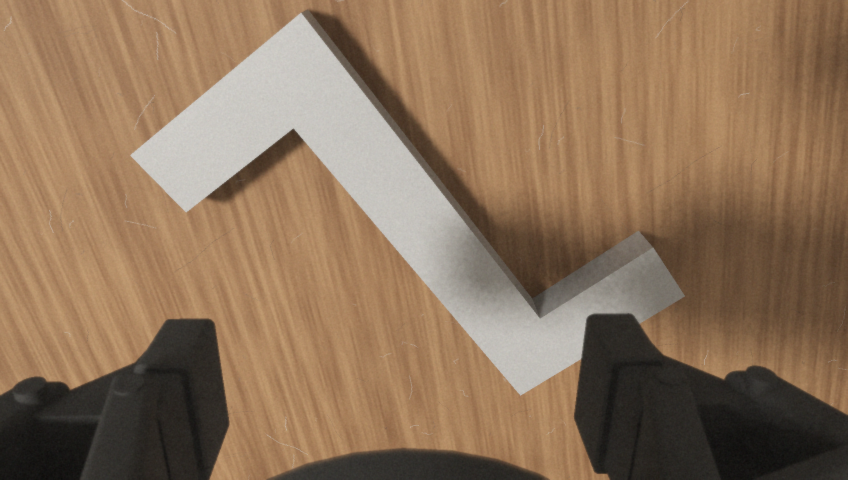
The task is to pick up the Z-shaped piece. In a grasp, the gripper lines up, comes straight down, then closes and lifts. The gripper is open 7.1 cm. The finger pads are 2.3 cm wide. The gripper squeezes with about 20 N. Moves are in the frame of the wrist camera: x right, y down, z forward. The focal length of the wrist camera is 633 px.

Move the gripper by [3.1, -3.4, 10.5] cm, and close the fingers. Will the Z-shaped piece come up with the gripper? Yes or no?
No
